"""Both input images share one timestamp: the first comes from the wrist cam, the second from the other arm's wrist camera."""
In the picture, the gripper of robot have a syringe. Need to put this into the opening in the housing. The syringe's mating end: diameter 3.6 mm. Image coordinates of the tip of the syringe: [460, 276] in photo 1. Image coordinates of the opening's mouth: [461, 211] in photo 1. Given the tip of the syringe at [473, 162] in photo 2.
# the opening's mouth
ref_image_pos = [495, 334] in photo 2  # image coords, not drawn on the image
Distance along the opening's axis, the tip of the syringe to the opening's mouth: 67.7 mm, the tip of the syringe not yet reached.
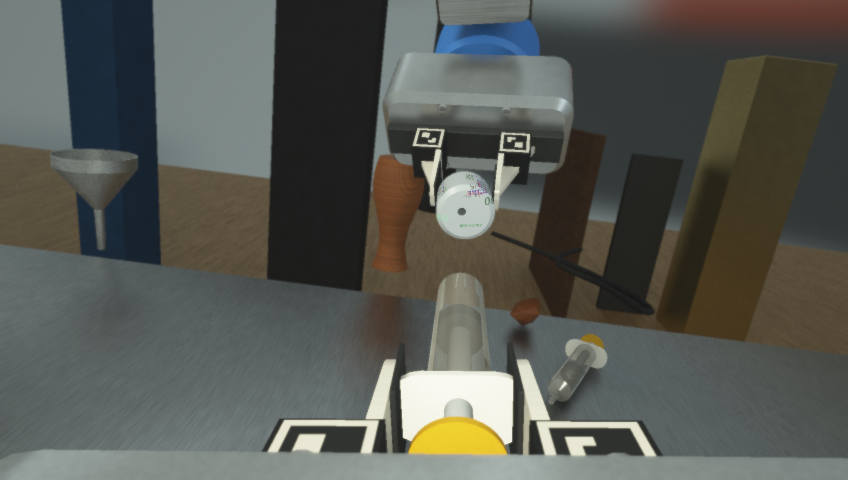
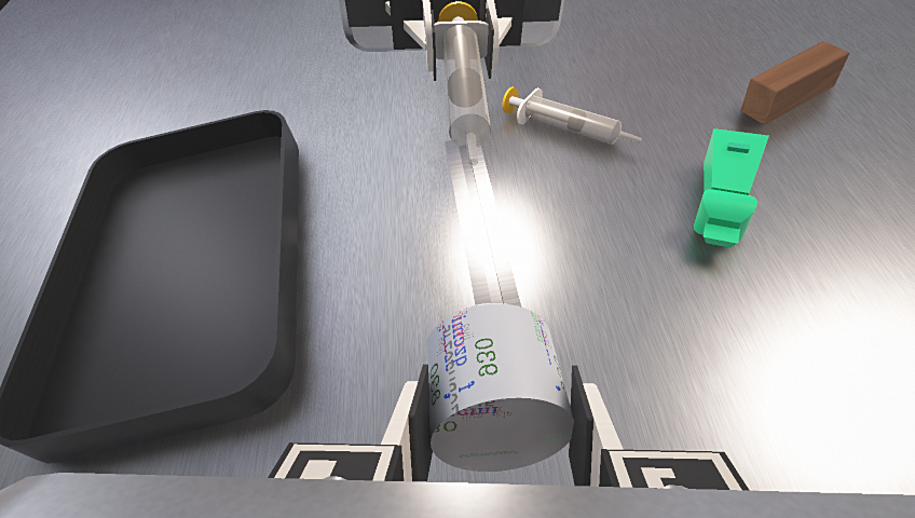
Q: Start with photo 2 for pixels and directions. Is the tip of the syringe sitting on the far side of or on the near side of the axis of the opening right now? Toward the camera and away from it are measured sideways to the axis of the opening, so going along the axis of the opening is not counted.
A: near side
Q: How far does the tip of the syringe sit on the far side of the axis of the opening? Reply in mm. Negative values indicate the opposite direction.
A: -0.9
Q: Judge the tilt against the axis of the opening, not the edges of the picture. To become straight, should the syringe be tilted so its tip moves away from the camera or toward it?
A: It should be tilted so its tip moves toward the camera.
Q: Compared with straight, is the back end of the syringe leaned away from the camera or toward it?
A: Toward the camera
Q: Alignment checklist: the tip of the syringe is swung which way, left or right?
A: left
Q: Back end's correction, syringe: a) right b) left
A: b
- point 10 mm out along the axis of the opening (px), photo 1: [462, 219]
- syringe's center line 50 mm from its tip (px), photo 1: [459, 347]
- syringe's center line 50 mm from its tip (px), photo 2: [463, 74]
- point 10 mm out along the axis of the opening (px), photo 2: [489, 300]
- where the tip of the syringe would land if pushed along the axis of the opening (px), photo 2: [506, 329]
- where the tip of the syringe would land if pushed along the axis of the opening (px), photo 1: [456, 209]
